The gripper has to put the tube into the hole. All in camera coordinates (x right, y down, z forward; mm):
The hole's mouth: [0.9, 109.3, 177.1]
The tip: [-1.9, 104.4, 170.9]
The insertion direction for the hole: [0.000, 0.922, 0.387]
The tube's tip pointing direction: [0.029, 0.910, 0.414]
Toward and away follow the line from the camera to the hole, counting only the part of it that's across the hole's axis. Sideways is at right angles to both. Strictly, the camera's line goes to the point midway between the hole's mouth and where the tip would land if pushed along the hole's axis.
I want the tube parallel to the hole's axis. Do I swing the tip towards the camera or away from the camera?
towards
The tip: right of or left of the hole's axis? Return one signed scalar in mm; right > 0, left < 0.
-3
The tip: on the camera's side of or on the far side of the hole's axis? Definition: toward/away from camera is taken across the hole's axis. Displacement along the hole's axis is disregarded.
camera's side
